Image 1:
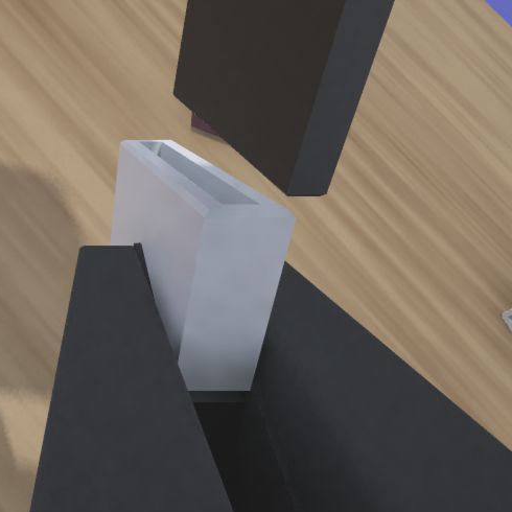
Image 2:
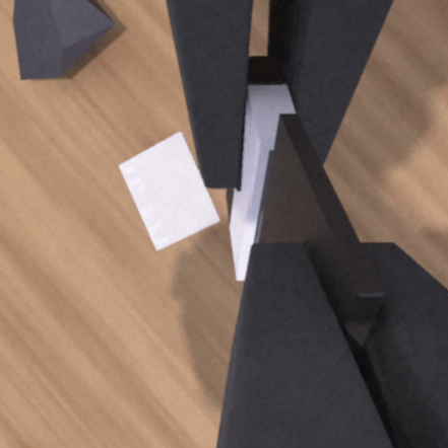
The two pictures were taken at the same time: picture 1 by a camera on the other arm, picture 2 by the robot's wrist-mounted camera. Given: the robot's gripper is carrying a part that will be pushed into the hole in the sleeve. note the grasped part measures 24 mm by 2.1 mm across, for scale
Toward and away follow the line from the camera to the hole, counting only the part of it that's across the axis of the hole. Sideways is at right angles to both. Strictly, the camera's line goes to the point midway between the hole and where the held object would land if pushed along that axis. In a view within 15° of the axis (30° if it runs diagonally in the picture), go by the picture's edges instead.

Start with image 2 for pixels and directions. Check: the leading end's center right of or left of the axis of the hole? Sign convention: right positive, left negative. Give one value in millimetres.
1.6

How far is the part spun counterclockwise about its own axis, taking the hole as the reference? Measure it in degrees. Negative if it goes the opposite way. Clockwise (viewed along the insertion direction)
-1

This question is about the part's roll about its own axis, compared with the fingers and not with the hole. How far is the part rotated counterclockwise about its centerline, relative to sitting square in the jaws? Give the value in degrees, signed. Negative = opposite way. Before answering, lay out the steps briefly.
Across its leading end, its midline runs from (265, 200) to (280, 199)
Square in the fingers, that would run from (265, 200) to (280, 199)
So it's rolled about 0°
=> 0

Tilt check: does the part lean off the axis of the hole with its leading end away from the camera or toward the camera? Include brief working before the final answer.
If it were straight, the part would be seen about 41° from end-on
It's seen about 34° from end-on
Its rear end leans 41 - 34 = 7° toward the camera, so its leading end points away from the camera
=> away

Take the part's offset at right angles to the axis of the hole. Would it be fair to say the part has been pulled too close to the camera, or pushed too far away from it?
pulled

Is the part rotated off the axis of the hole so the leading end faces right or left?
left

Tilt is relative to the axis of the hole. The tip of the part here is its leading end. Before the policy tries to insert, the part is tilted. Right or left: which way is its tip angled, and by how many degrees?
Left, 3 degrees

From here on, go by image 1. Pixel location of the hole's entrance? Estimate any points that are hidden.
(185, 165)

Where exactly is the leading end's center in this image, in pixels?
(228, 133)

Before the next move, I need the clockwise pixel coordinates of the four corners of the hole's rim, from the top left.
(138, 141), (162, 141), (260, 204), (222, 204)

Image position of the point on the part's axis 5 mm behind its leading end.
(246, 56)

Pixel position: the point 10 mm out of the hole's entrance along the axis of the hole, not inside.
(205, 33)

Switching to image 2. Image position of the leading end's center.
(272, 200)

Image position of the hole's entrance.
(265, 220)

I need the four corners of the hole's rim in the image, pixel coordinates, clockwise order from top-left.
(269, 150), (288, 149), (262, 275), (247, 275)

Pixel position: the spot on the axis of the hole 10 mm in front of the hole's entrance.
(274, 269)

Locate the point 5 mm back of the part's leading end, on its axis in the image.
(279, 221)

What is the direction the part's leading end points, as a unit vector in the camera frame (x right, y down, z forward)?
[-0.02, -0.70, 0.72]

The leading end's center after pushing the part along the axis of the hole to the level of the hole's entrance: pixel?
(269, 183)

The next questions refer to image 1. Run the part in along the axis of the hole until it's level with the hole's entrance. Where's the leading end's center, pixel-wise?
(219, 184)

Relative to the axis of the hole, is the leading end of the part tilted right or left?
left

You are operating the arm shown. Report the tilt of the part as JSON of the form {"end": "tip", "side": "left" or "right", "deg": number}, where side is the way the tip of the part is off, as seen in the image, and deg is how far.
{"end": "tip", "side": "left", "deg": 2}

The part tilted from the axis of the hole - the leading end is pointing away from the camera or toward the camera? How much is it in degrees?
away, 7°
